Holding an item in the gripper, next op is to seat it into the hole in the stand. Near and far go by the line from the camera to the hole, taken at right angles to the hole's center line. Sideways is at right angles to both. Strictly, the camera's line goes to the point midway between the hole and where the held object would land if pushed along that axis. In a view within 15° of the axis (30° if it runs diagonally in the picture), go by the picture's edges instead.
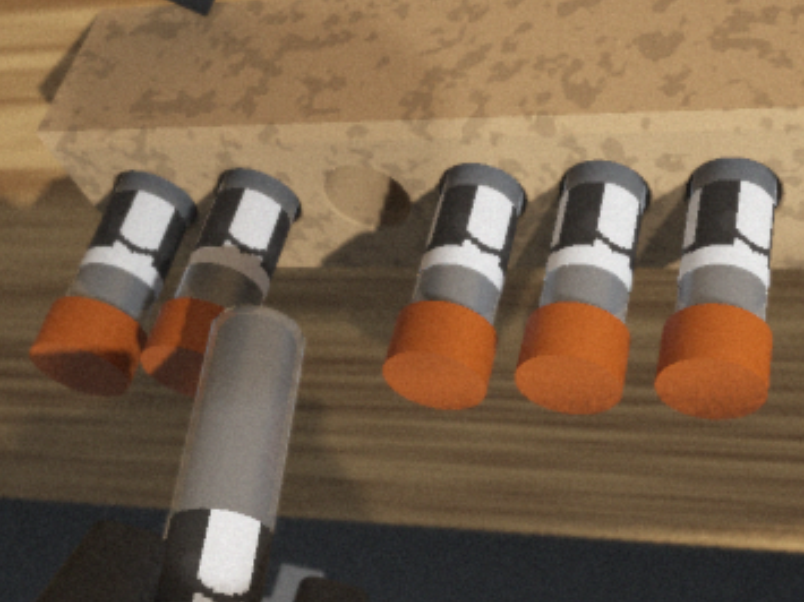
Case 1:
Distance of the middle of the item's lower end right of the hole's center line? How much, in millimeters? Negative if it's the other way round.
-7.2
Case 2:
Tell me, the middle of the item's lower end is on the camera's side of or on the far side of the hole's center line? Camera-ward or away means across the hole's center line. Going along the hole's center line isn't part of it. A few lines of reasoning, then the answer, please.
Tip at (259, 329), hole at (367, 199)
Gap along the axis ≈ 29.5 mm
Pushed straight in, it lands at (326, 142)
Its miss has a component of 37.9 px towards the camera
Scale that way ≈ 4.84 px/mm
Offset = 37.9 / 4.84 = 7.8 mm
So: Camera's side
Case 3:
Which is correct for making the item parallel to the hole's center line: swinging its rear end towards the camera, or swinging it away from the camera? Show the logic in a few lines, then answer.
If it were straight, the item would be seen about 60° from end-on
It's seen about 57° from end-on
Its rear end leans 60 - 57 = 3° towards the camera, so its tip points away from the camera
So: Away
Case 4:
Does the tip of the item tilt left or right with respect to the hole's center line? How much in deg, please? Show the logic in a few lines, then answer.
Tip at (259, 329)
30 mm back along its center line: (212, 569)
If it were straight, that would be at (174, 566)
The difference has a component of 37.4 px right
At about 10.17 px/mm, that's 37.4 / 10.17 = 3.7 mm
Its rear end leans asin(3.7 / 30) = 7° that way, so its tip points left
So: 7 degrees left
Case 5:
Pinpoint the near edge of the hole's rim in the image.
(377, 172)
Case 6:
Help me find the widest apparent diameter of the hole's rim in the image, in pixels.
90
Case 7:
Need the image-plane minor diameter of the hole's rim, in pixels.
55
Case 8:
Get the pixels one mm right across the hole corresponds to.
7.6
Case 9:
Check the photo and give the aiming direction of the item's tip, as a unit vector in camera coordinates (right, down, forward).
[0.02, -0.88, 0.48]
